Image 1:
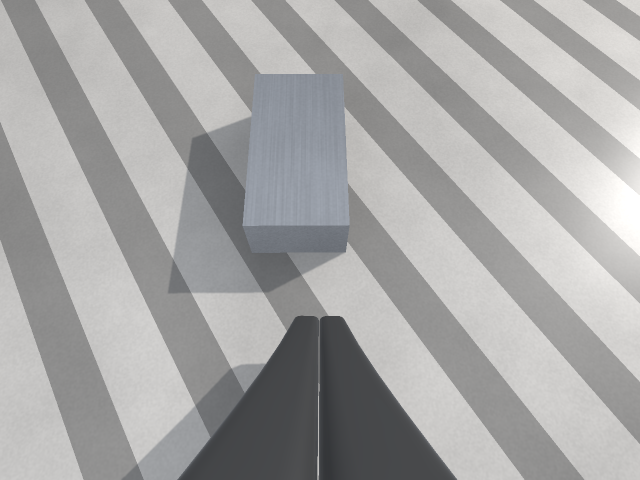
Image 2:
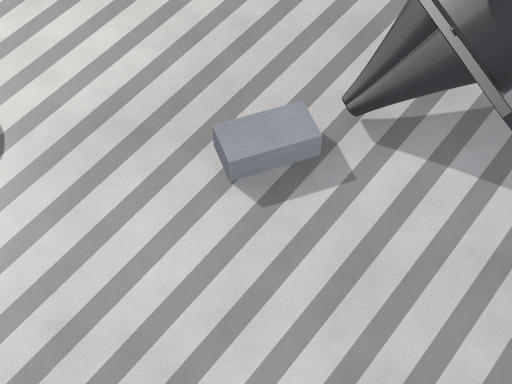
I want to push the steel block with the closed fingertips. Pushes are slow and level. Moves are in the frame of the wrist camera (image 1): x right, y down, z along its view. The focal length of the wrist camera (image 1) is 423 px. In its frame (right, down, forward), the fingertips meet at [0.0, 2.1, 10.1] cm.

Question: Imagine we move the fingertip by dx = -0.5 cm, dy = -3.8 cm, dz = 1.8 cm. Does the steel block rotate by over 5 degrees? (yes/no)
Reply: no

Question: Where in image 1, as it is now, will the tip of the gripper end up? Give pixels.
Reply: [301, 180]
